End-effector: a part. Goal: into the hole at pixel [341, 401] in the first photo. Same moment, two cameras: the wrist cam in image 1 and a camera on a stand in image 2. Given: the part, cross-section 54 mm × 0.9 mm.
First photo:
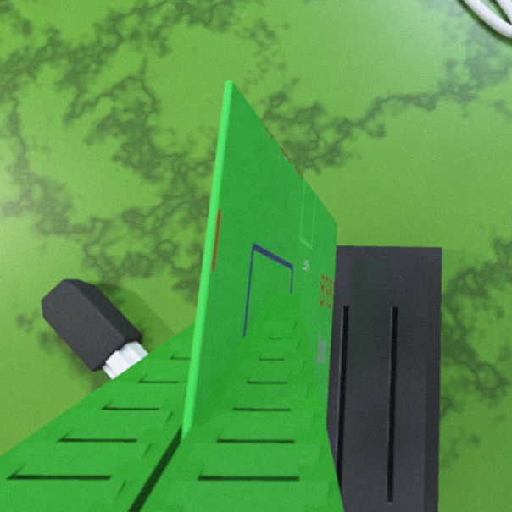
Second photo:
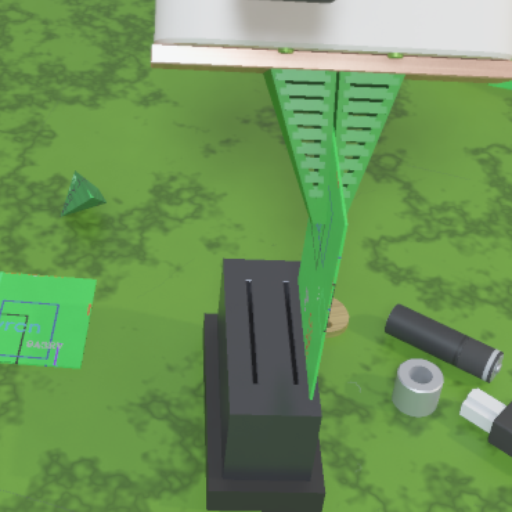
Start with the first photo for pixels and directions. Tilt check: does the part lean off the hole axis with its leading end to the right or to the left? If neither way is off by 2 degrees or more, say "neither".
neither
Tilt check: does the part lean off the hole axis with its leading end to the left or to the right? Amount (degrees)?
0.5 degrees left
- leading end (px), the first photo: [330, 323]
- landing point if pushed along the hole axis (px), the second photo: [298, 377]
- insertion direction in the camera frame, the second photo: [-0.08, 0.79, 0.61]
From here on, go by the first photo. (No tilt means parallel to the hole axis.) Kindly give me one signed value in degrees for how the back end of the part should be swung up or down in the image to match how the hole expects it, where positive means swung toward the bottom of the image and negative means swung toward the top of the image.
+6.3°
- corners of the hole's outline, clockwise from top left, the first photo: [343, 309], [348, 309], [340, 499], [334, 499]
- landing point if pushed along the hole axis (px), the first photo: [342, 317]
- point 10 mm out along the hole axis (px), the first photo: [336, 410]
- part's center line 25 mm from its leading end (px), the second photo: [313, 291]
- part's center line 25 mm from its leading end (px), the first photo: [311, 321]
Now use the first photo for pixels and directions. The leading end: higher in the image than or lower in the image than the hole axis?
higher
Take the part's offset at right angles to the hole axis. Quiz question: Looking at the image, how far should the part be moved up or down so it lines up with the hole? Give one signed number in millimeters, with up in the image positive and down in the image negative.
-24.1 mm
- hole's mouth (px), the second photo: [290, 330]
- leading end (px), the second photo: [304, 337]
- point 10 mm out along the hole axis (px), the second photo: [293, 311]
